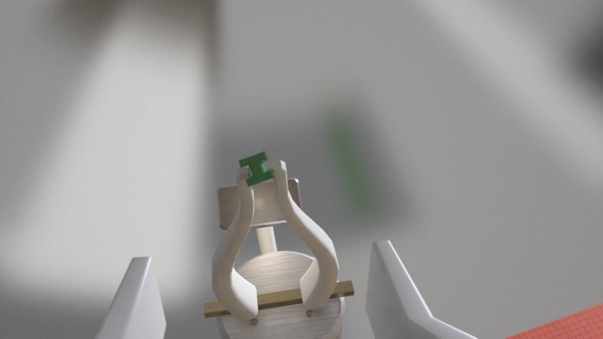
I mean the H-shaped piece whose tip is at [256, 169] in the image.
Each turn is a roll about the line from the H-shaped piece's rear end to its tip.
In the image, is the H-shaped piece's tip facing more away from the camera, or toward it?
Toward

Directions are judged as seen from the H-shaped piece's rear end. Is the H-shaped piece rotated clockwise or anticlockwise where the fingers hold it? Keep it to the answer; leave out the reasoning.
Clockwise
